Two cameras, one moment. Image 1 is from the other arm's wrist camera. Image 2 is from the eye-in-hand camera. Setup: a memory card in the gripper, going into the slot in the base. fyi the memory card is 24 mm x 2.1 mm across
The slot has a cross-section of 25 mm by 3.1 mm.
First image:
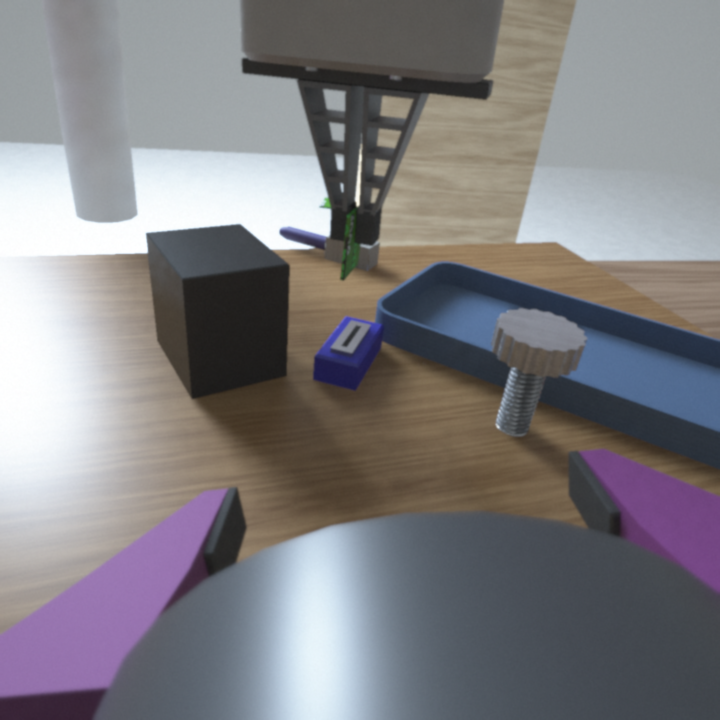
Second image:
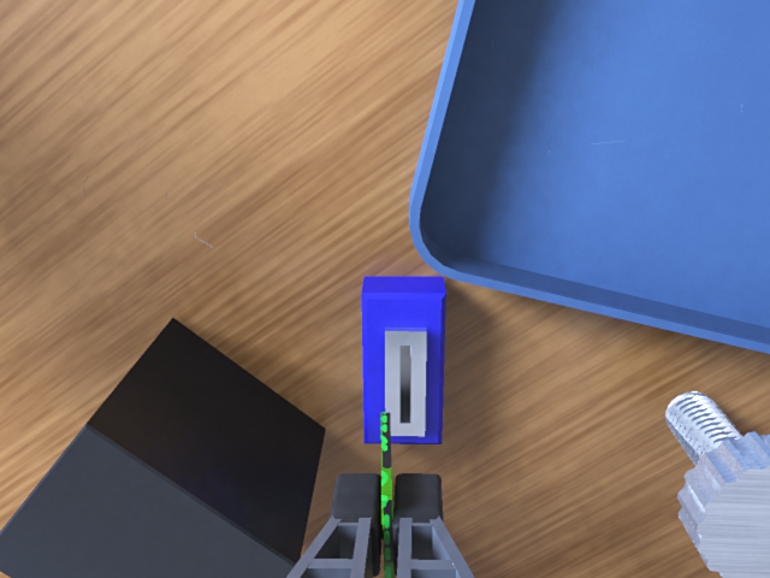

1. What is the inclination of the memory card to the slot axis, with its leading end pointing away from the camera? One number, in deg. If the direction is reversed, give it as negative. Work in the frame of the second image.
0
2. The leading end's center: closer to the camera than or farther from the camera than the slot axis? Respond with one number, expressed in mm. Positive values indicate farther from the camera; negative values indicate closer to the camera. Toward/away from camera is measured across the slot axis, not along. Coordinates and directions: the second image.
0.1
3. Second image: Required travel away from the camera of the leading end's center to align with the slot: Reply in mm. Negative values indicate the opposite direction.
-0.1
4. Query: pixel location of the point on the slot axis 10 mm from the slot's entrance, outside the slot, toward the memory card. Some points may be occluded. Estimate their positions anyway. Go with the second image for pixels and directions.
(405, 402)
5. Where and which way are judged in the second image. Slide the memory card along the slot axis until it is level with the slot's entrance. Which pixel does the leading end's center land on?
(389, 385)
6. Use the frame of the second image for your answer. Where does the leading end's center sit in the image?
(387, 456)
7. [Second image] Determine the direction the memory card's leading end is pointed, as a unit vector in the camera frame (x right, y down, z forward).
[-0.01, -0.34, 0.94]
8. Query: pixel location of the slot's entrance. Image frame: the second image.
(405, 385)
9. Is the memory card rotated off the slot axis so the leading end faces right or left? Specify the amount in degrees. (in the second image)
2° left
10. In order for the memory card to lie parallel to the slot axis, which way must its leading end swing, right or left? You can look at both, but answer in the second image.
right
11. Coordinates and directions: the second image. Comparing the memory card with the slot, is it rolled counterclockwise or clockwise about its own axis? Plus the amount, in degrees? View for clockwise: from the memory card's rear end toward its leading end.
1° counterclockwise
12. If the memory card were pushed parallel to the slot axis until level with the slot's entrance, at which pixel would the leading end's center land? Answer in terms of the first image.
(343, 333)
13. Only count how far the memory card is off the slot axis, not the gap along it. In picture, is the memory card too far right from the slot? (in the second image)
No
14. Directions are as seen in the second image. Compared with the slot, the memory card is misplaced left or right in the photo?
Left
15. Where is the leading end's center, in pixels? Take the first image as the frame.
(349, 272)
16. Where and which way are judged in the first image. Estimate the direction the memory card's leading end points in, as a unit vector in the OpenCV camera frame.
[-0.12, 0.84, 0.53]
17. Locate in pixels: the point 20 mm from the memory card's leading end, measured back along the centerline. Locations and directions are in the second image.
(388, 510)
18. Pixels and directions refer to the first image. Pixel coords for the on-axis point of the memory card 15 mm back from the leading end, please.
(352, 243)
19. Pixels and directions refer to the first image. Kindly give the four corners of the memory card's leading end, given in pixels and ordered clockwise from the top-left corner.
(354, 263), (357, 264), (343, 281), (339, 280)
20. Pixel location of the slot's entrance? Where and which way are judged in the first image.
(351, 335)
